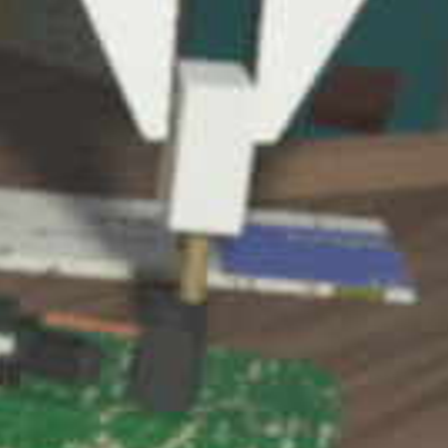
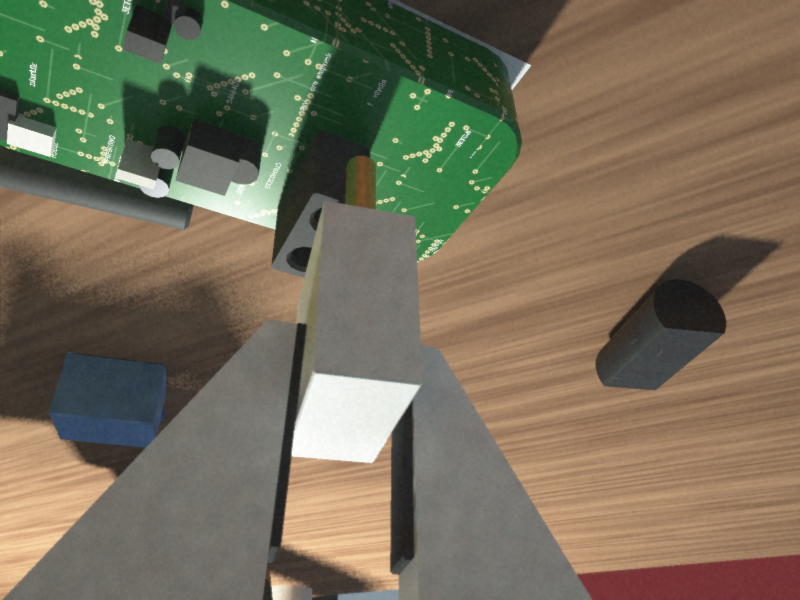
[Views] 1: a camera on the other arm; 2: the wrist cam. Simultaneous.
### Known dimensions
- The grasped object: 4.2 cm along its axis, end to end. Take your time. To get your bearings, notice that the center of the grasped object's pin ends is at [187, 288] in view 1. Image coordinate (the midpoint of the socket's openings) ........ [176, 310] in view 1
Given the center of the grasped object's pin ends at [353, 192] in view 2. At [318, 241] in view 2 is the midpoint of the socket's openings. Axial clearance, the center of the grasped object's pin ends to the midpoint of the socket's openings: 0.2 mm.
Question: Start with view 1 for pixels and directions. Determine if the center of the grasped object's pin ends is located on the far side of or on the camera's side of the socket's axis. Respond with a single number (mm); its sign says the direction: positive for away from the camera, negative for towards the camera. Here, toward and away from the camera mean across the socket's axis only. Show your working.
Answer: View 1: tip at [187, 288], socket at [176, 310]
View 2: tip at [353, 192], socket at [318, 241]
Let g be the gap along the axis, d the offset away from view 1's camera, and s the offset to the right in view 1
s ≈ 1.5 mm
In view 1 it looks 4.6 mm out along the axis: 0.95 g + 0.31 d = 4.6
In view 2 it looks -8.5 mm out along the axis: 0.76 g - 0.62 d + 0.18 s = -8.5
Solving: g = 0.2 mm, d = 14.3 mm
Answer: +14.3
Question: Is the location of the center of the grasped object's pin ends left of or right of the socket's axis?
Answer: right
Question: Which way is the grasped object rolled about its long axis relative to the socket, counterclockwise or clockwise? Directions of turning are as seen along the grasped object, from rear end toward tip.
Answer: counterclockwise
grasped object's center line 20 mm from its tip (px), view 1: [200, 188]
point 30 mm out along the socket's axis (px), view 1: [197, 154]
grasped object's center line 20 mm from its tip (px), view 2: [350, 288]
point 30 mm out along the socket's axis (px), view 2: [310, 387]
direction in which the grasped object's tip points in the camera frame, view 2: [-0.02, -0.81, 0.58]
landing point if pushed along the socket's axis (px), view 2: [353, 192]
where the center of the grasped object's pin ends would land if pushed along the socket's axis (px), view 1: [187, 289]
